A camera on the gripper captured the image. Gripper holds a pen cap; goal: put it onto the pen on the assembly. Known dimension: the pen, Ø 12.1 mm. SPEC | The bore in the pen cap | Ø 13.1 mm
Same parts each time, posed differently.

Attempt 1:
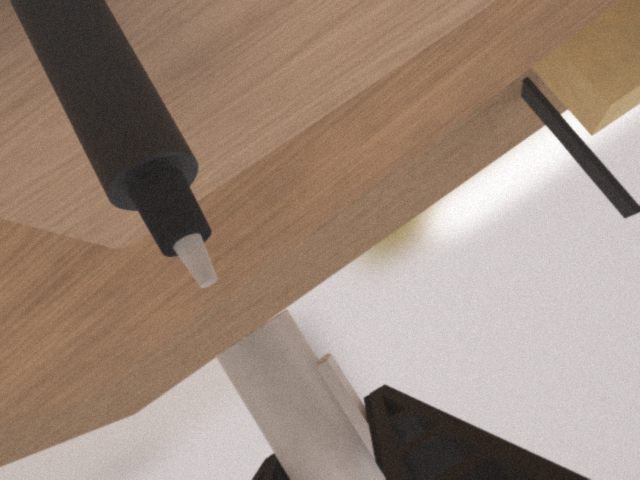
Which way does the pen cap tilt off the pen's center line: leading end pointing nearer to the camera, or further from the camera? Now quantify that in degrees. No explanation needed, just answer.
9 degrees nearer
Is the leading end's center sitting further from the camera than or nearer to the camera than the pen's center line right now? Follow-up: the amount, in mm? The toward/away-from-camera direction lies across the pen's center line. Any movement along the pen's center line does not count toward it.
0.6 mm further
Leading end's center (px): [251, 331]
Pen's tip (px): [209, 283]

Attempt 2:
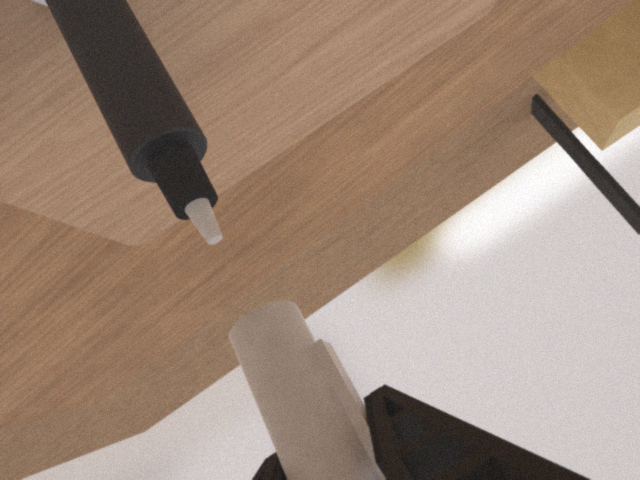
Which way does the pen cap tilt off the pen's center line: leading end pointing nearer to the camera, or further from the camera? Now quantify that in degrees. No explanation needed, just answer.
14 degrees further
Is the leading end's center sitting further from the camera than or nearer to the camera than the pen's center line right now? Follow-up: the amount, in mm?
2.8 mm further
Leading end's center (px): [263, 322]
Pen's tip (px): [215, 240]

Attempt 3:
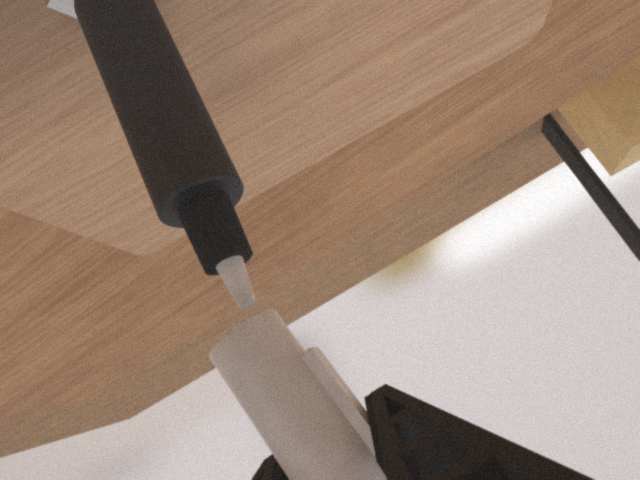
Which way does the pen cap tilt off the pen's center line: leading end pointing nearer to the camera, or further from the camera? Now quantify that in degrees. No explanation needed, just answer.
3 degrees further
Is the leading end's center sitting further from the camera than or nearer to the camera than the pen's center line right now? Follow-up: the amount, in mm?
3.0 mm further
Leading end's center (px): [242, 333]
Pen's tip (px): [247, 304]

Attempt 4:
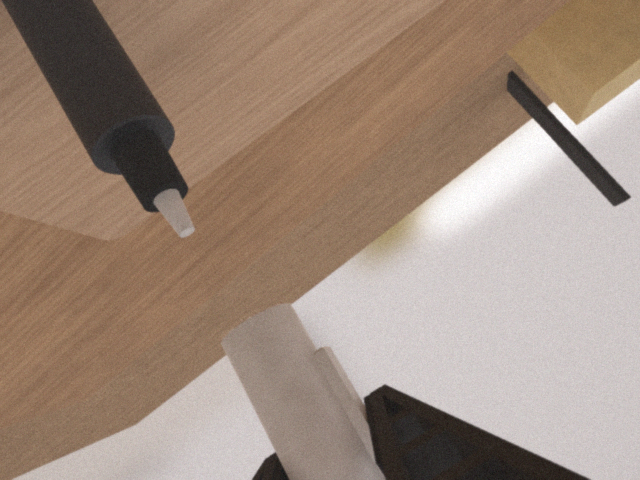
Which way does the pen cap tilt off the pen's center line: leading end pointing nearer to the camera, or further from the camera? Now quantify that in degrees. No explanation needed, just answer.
2 degrees further
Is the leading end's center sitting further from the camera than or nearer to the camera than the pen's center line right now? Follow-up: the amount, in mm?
0.2 mm further
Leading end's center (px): [256, 323]
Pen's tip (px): [187, 232]

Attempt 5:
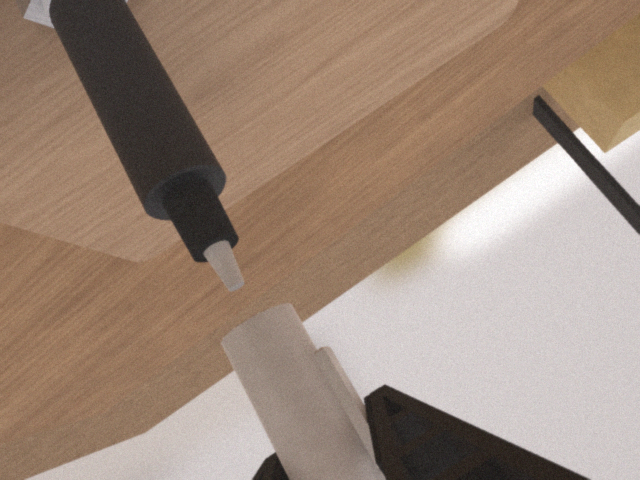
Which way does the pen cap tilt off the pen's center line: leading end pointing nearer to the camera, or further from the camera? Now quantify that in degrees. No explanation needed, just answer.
0 degrees
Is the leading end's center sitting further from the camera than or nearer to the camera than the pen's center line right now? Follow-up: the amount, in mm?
0.0 mm
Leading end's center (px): [256, 323]
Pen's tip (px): [236, 286]

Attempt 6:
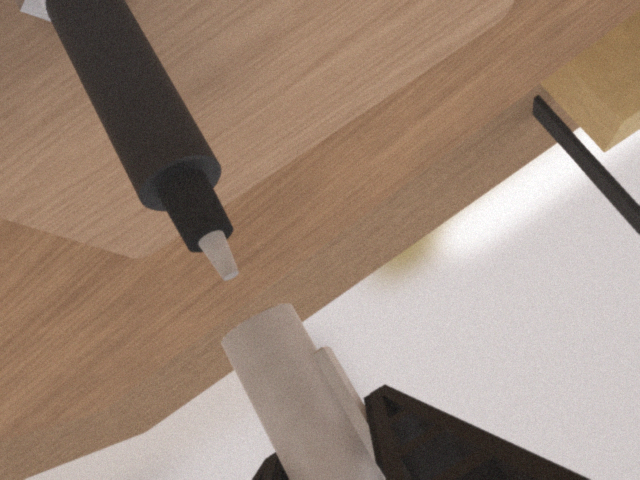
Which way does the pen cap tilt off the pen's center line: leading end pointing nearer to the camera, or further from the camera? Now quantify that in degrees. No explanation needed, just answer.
0 degrees
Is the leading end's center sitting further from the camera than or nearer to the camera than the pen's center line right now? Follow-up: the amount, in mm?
0.0 mm
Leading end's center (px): [256, 323]
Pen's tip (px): [231, 276]

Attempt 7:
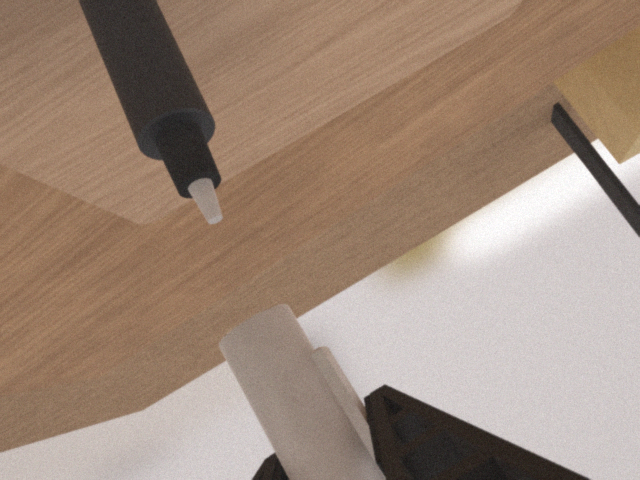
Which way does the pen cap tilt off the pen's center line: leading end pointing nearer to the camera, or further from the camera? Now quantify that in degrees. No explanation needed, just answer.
2 degrees further
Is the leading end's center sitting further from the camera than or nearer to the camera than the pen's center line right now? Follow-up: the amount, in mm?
4.9 mm nearer
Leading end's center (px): [254, 325]
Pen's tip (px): [215, 219]

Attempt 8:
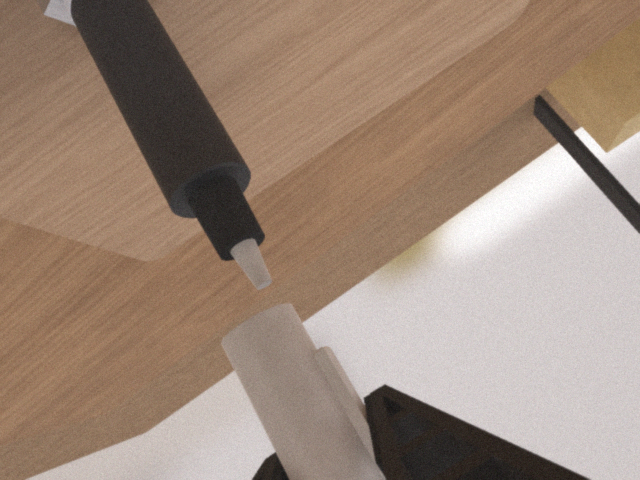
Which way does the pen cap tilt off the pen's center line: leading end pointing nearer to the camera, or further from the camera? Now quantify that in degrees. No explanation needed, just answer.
0 degrees
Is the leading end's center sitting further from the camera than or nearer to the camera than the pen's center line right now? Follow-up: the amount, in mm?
1.0 mm further
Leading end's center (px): [256, 323]
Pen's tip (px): [264, 285]
